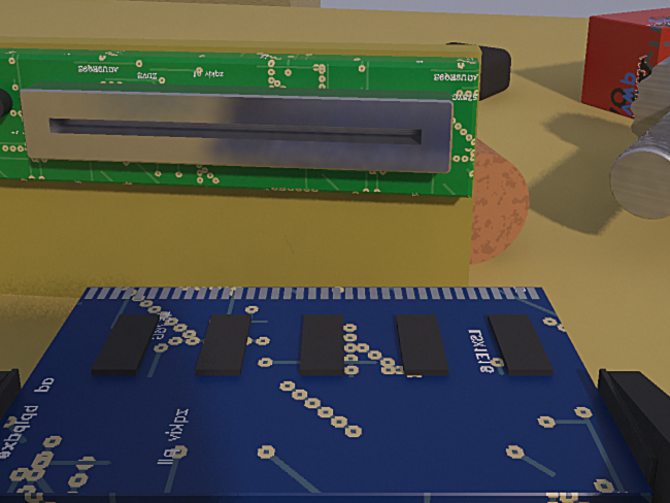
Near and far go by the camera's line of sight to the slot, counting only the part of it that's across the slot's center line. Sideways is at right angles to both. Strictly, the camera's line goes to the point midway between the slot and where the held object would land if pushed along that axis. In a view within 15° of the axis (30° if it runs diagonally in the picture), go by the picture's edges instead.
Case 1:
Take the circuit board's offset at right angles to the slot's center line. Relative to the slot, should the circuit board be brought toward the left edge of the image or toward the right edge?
It should be brought toward the left edge.

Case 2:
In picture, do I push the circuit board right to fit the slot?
No

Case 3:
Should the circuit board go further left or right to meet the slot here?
left

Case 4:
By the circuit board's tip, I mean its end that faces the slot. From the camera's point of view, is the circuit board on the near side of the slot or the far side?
The far side.

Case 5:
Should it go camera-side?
Yes.

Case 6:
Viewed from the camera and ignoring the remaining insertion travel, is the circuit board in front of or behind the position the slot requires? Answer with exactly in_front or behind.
behind

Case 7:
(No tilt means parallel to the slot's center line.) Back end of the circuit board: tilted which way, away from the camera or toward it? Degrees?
Toward the camera, 3°

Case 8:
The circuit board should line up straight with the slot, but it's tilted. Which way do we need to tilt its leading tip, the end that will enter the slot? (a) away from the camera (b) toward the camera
b

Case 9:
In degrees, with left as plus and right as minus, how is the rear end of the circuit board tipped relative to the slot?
-5°
